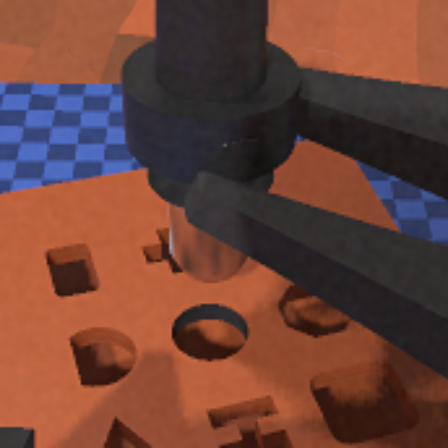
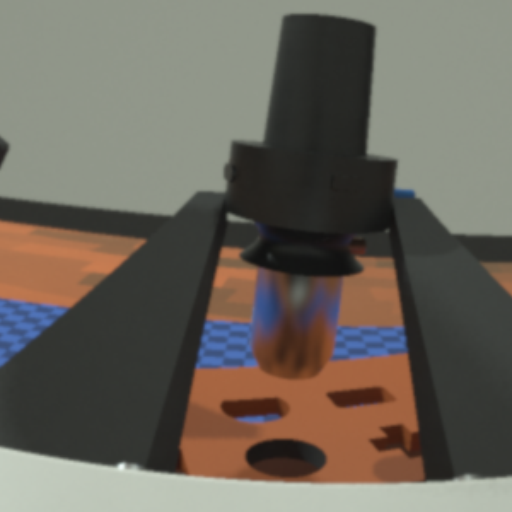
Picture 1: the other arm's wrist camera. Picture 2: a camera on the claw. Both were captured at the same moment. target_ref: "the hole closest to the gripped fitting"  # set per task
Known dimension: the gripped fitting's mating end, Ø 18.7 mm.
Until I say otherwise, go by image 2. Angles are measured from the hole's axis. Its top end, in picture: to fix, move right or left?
left

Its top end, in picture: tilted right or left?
right
